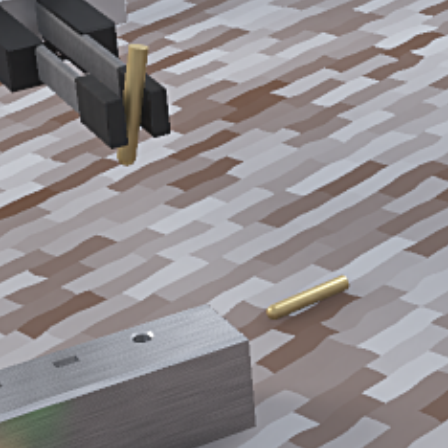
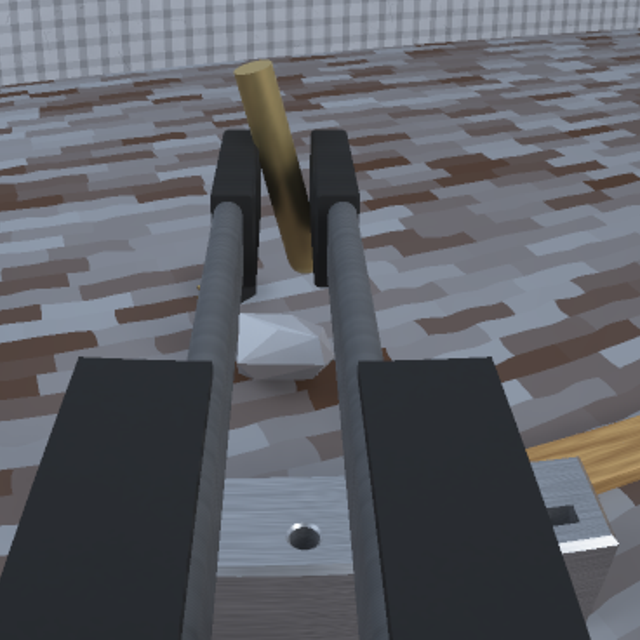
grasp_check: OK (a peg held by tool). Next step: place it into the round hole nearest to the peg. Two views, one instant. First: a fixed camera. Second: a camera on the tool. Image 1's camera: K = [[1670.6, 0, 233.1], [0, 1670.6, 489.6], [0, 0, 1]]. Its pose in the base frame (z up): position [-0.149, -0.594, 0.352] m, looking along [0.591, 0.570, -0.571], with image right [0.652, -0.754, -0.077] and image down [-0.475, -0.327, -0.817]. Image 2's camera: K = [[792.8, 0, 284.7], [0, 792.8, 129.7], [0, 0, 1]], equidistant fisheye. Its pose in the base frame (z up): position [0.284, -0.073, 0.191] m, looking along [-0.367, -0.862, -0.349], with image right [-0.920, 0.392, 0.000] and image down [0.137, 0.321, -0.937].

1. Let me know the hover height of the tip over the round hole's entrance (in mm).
72 mm
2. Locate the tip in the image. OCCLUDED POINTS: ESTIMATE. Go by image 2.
(309, 270)
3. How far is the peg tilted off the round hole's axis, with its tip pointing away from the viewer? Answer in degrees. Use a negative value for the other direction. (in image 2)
1.4
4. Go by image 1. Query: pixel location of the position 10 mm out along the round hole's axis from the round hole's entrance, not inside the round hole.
(139, 313)
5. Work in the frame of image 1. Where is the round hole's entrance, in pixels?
(142, 337)
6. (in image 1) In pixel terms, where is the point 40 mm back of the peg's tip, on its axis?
(138, 52)
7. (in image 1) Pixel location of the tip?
(125, 165)
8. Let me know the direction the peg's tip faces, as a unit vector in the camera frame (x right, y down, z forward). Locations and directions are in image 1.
[-0.14, 0.87, 0.46]
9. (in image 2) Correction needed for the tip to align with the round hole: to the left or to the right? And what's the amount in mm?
0 mm
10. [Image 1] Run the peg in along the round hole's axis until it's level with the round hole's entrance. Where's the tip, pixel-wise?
(147, 342)
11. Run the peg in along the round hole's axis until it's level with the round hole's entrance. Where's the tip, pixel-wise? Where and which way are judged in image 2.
(304, 520)
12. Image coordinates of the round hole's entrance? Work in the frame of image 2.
(304, 536)
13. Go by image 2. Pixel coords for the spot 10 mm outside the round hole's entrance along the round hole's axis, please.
(305, 509)
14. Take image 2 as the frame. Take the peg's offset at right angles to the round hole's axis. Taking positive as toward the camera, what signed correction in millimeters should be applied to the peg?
+5 mm
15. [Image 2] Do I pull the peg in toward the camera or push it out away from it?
Pull it in toward the camera, 5 mm.
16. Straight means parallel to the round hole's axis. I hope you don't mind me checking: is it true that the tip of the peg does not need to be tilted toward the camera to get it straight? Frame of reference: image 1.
Yes
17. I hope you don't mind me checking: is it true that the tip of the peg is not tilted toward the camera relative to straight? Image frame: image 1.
No
